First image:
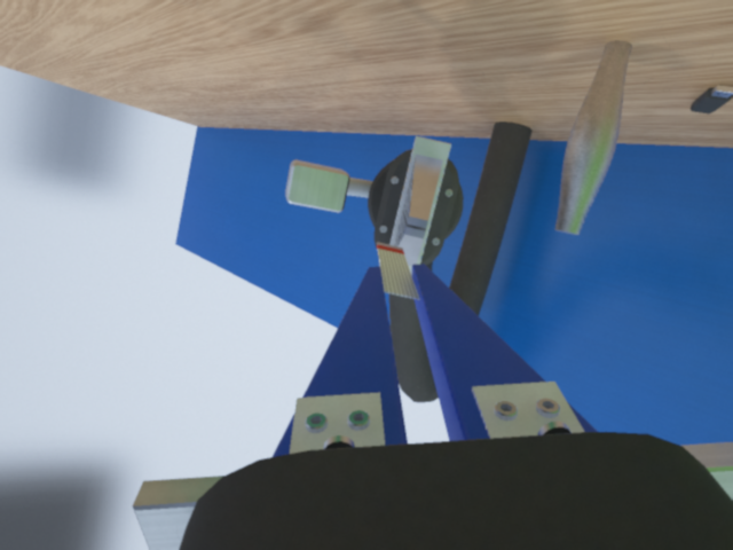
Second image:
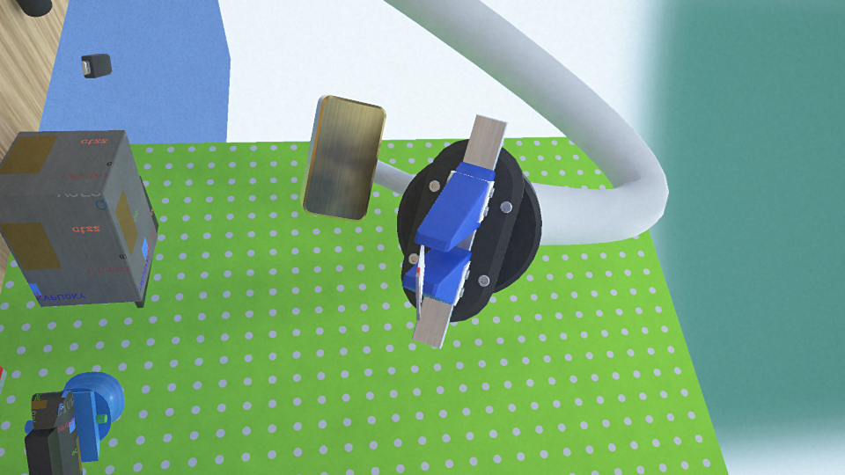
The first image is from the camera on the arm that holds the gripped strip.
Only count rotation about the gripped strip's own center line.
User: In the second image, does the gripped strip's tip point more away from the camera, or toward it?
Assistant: toward
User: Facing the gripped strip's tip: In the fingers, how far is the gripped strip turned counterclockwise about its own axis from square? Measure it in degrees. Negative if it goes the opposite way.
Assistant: 16
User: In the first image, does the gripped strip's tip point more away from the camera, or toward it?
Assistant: away
